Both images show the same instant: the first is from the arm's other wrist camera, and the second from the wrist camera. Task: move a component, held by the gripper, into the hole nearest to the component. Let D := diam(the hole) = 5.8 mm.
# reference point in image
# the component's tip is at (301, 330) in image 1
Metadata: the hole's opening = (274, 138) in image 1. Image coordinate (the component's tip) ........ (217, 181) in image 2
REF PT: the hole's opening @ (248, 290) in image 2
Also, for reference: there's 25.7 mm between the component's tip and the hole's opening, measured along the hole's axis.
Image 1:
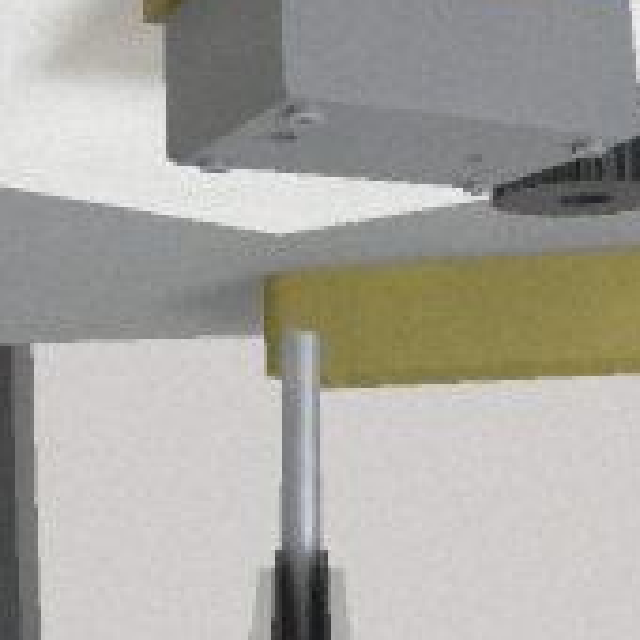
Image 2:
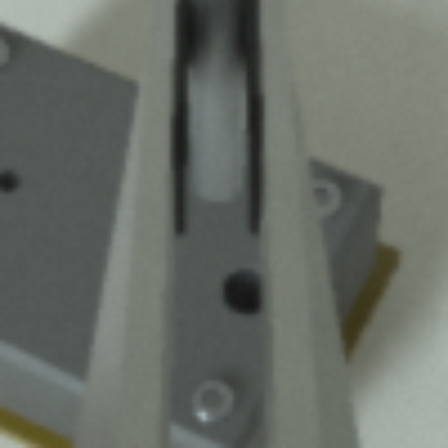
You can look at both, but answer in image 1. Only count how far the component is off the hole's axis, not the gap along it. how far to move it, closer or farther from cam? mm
closer, 1.5 mm
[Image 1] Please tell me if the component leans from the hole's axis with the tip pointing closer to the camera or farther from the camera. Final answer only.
farther
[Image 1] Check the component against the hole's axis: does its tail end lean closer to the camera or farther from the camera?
closer
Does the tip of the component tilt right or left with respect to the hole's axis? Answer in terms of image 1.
right
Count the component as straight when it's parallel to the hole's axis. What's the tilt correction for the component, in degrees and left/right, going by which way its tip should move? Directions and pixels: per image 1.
2° left
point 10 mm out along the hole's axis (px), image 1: (277, 211)
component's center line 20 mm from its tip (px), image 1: (301, 482)
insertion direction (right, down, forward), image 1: [-0.03, -1.00, 0.07]
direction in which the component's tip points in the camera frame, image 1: [0.00, -0.99, 0.14]
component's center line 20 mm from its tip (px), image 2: (217, 102)
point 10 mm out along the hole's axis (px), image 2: (246, 255)
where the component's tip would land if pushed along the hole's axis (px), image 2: (225, 278)
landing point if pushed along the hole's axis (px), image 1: (294, 140)
